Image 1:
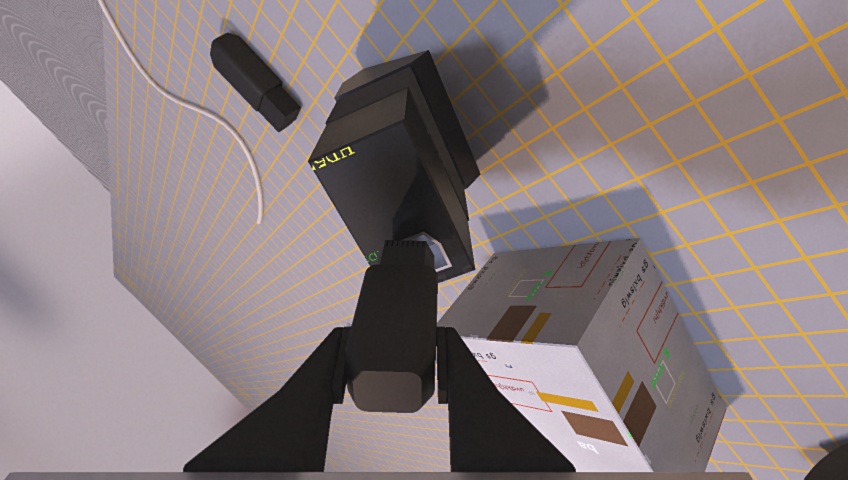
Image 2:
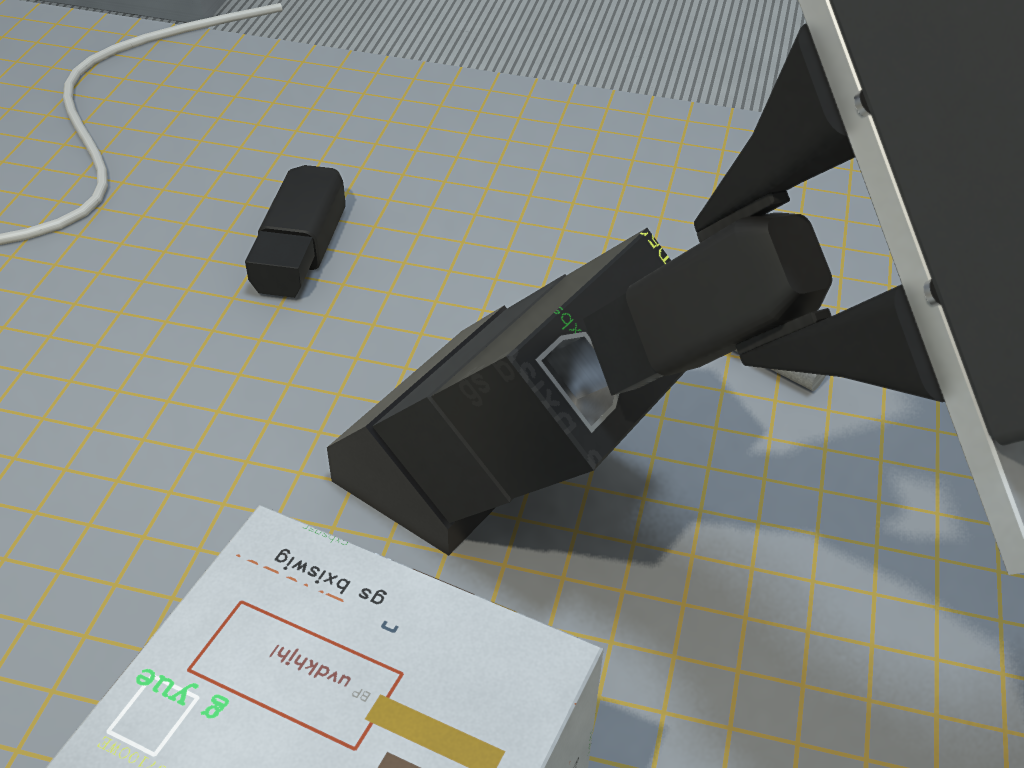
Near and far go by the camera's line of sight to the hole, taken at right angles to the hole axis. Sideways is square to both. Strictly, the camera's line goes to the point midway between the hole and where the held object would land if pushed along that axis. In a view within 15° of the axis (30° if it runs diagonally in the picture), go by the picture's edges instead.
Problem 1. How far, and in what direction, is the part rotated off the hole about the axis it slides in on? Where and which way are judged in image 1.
24 degrees clockwise

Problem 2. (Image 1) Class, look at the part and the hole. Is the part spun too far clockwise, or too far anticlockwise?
clockwise

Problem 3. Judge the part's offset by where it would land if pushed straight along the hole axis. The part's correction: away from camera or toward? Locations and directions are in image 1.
Away from the camera.

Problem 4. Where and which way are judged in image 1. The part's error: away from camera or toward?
Toward the camera.

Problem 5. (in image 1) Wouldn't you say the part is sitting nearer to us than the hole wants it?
Yes

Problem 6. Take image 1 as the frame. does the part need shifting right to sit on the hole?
yes

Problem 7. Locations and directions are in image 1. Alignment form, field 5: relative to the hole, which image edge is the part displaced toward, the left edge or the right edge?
Left edge

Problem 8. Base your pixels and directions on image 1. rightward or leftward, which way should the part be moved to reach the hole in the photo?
rightward

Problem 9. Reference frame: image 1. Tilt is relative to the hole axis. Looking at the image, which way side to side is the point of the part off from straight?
Right

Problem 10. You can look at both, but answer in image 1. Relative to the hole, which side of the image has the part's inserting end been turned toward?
Right

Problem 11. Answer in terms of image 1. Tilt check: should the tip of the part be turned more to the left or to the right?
left
